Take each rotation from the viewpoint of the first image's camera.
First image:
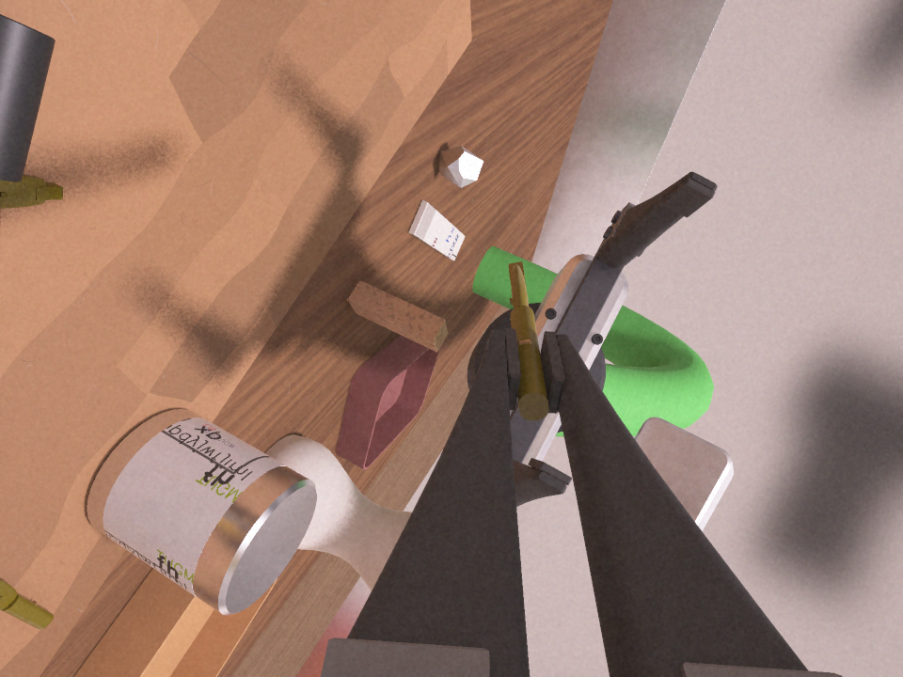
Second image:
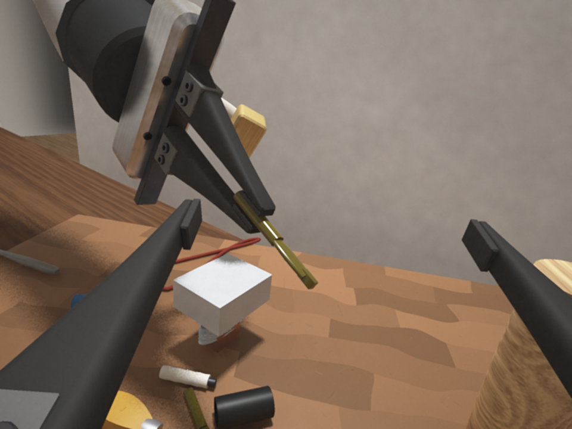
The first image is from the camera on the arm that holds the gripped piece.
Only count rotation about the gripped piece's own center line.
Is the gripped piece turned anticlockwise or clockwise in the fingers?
Anticlockwise
